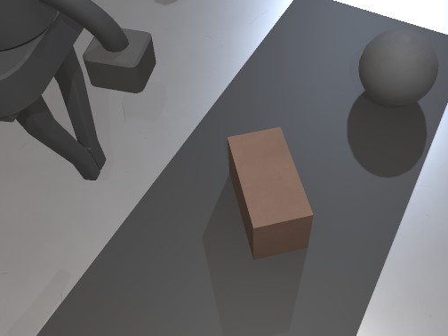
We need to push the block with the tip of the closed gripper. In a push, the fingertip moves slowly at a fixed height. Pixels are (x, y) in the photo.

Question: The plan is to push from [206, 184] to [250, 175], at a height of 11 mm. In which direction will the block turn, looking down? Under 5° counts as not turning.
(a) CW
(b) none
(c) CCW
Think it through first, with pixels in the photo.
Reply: In the photo, it goes mostly right.
The center of mass is at [267, 191]. Projected to the push's height, it's at [266, 201].
The push's line passes above the center of mass.
Pushing right, above the center of mass, turns it clockwise.
Answer: a
